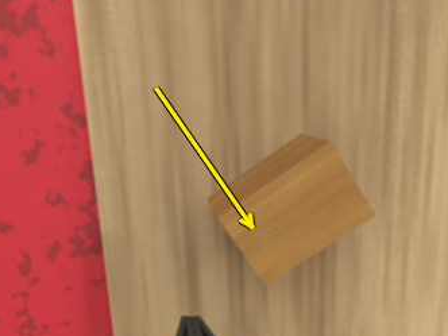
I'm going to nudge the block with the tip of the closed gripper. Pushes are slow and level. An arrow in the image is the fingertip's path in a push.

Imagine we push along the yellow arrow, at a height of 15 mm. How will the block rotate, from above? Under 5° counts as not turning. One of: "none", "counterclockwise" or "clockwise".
counterclockwise

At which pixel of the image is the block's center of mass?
(284, 205)

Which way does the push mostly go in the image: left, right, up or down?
down
